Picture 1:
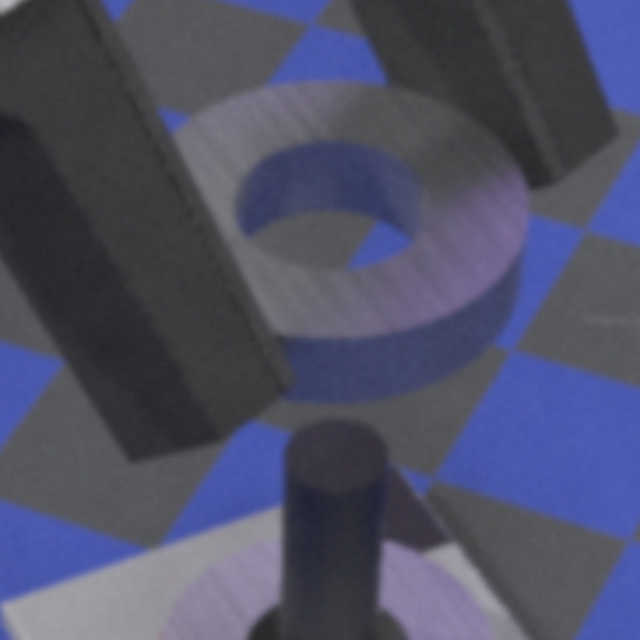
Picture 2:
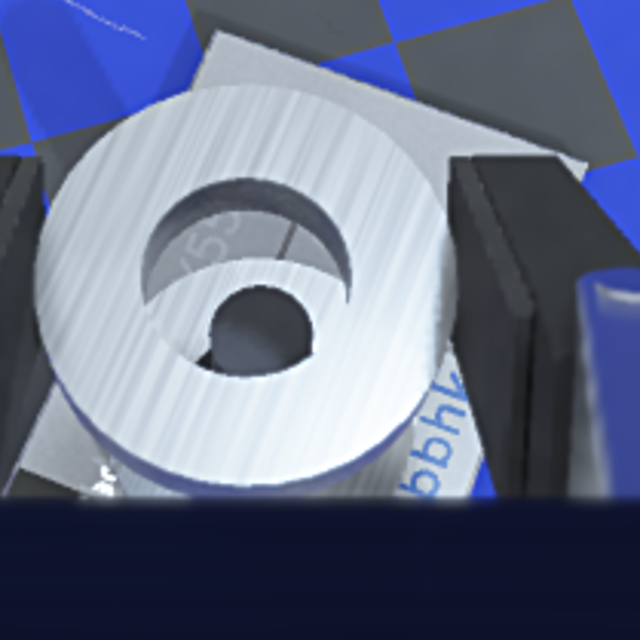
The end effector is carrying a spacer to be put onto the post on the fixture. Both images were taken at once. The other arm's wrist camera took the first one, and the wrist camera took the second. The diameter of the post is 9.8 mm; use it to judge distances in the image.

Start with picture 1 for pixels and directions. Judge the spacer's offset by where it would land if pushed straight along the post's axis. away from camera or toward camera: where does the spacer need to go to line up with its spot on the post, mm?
toward camera, 3.0 mm
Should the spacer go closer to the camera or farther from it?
Closer
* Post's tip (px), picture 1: [336, 454]
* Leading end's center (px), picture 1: [328, 273]
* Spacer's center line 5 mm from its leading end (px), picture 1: [330, 226]
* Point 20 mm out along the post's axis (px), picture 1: [344, 277]
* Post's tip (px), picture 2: [261, 334]
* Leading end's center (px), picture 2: [245, 304]
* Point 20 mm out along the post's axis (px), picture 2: [263, 262]
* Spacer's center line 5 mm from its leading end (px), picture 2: [246, 284]
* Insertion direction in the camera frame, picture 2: [0.00, 0.38, 0.92]
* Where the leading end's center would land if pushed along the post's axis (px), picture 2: [245, 365]
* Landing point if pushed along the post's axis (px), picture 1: [322, 432]
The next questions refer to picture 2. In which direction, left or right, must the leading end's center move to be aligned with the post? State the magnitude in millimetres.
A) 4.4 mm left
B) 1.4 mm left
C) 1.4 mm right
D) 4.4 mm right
C
